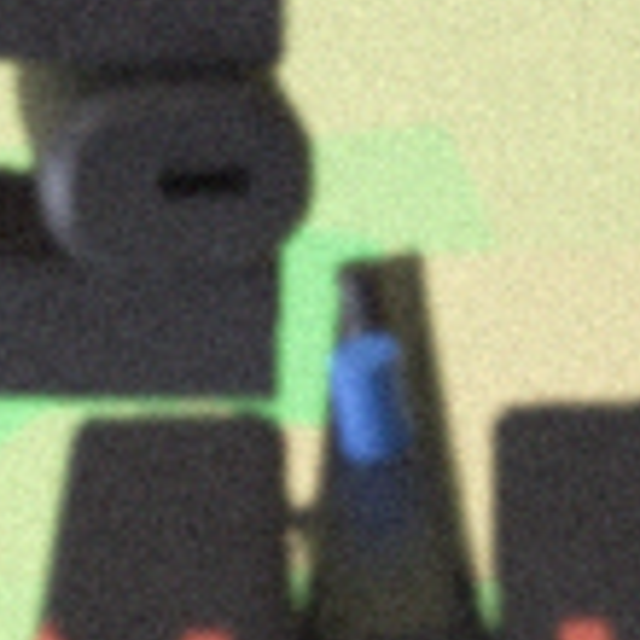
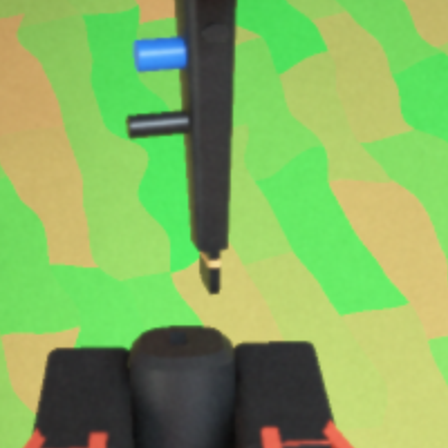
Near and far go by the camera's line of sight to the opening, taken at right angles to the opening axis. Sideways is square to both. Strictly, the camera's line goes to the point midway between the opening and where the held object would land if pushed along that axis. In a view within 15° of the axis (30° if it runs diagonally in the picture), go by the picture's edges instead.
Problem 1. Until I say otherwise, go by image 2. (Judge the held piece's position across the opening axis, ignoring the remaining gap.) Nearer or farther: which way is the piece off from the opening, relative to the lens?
Farther
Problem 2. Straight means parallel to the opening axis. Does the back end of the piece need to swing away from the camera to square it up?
Yes
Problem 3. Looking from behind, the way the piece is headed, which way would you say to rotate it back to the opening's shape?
Clockwise.
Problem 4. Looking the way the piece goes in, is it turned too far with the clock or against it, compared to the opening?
Against it
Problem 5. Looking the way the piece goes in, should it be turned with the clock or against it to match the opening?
With it
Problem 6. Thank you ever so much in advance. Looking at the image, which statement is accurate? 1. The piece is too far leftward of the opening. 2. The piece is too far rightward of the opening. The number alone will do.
2
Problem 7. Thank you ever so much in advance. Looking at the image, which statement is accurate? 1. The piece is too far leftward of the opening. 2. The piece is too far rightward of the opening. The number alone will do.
2
